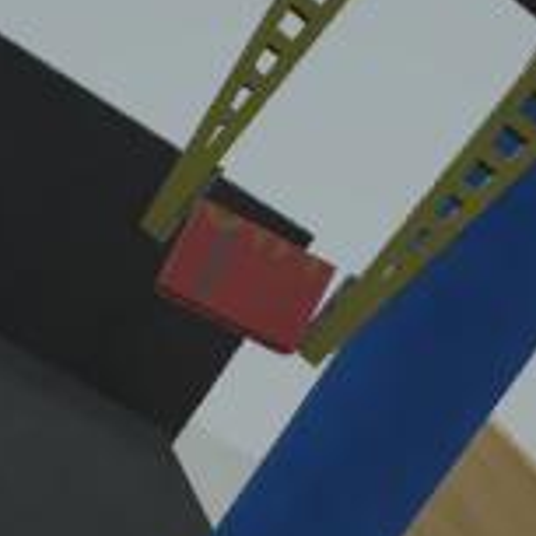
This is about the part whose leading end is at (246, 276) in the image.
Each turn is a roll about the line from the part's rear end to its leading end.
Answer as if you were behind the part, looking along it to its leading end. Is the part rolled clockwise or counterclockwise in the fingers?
Clockwise
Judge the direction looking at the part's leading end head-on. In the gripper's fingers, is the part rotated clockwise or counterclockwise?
Counterclockwise
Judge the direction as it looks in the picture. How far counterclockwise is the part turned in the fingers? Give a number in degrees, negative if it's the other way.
12
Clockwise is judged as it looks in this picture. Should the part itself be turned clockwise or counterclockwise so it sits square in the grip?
Clockwise
